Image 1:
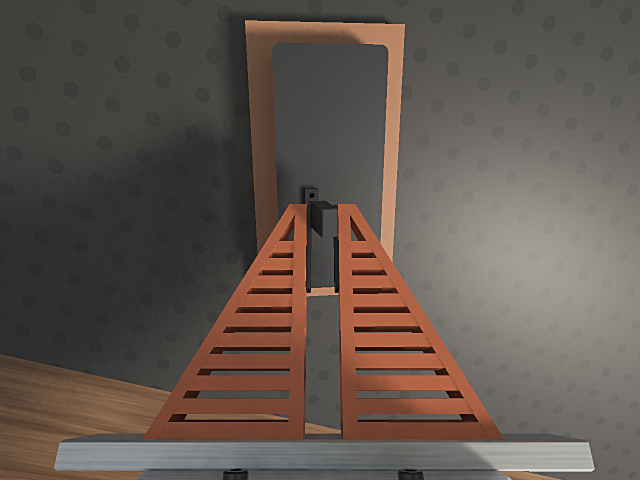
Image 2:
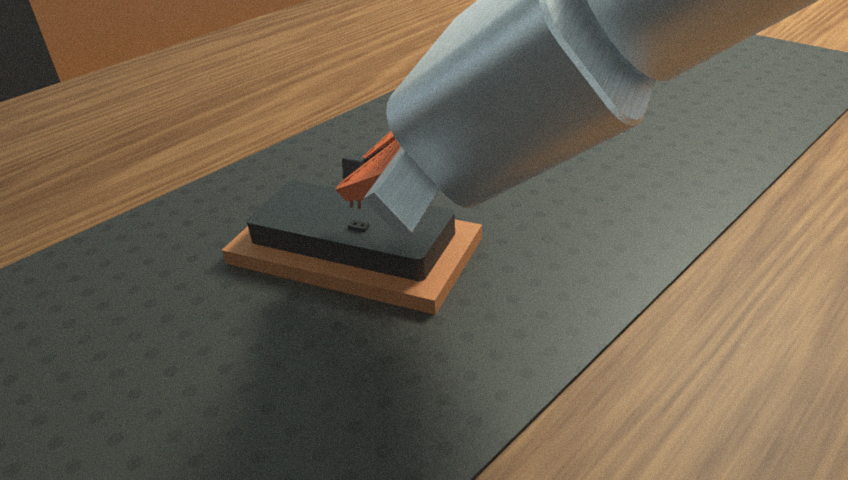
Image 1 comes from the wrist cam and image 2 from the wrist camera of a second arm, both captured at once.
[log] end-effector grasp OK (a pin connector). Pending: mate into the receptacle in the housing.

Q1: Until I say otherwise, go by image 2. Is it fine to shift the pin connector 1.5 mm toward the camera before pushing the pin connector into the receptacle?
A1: No. That move goes the wrong way. Tilt the pin connector's tail end 5 deg left and 8 deg toward the camera, pivoting on its leading end. Shift the pin connector 1.5 mm away from the camera. Then push it straight in.
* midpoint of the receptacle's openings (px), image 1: (311,200)
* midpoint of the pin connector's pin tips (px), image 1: (310,207)
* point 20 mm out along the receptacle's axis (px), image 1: (318,213)
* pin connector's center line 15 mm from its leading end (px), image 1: (323,218)
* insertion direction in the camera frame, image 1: [-0.11, -0.29, 0.95]
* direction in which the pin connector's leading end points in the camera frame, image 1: [-0.28, -0.28, 0.92]
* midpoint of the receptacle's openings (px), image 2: (358,224)
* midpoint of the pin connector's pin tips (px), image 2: (355,207)
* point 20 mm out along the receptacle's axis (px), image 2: (352,183)
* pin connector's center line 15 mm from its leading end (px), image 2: (354,173)
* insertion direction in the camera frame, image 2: [0.06, 0.81, 0.58]
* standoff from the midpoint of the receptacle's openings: 9.1 mm
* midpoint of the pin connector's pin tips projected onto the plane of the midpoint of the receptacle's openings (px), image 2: (358,226)
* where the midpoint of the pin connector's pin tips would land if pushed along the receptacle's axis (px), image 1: (307,202)
